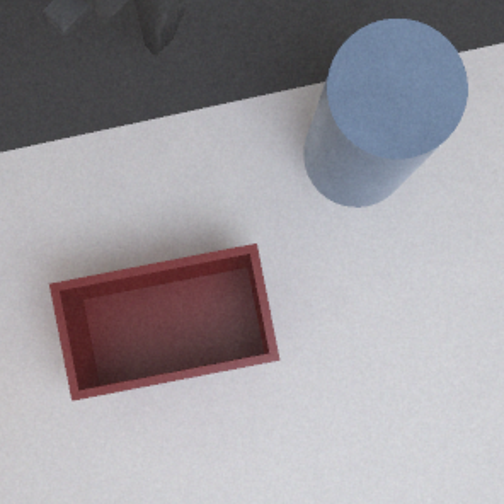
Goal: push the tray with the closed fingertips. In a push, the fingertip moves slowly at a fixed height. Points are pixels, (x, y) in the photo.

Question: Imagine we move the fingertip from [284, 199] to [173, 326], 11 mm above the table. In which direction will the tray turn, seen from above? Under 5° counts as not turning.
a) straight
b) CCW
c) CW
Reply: c
